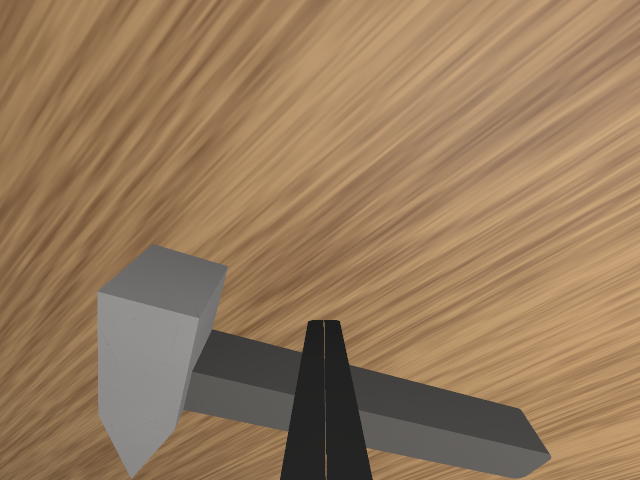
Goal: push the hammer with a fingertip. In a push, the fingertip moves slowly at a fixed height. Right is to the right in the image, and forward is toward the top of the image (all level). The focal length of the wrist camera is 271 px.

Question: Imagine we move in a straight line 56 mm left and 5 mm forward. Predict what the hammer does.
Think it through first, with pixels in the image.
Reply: The push goes from (324, 327) to (163, 315).
In the image, it goes mostly left.
The center of mass is at (184, 366). Projected to the push's height, it's at (175, 384).
The push's line passes above the center of mass.
Pushing left, above the center of mass, turns it counterclockwise.
Answer: It slides, and turns counterclockwise by about 15° (seen from above).
